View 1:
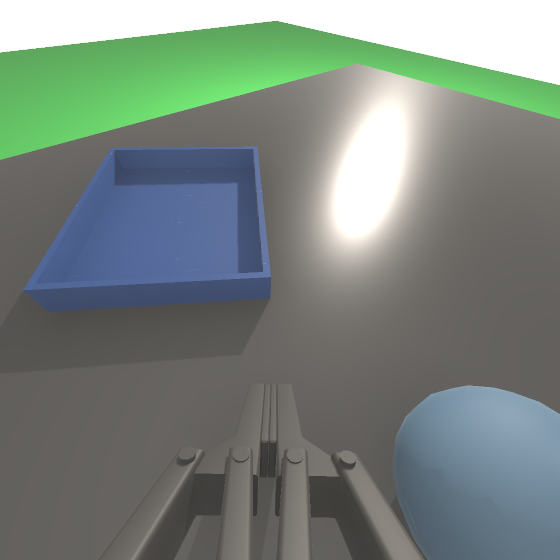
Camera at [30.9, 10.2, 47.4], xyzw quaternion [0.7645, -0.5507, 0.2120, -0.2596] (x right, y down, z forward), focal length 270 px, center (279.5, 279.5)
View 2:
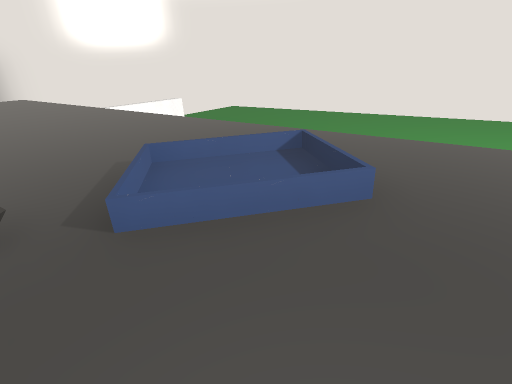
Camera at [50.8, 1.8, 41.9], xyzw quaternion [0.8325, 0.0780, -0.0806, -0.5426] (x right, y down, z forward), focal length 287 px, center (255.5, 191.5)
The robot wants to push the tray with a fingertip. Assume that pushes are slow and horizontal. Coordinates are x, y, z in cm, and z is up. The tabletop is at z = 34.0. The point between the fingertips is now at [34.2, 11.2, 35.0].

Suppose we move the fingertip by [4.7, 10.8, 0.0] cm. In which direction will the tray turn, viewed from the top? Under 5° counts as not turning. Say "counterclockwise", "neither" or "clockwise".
clockwise
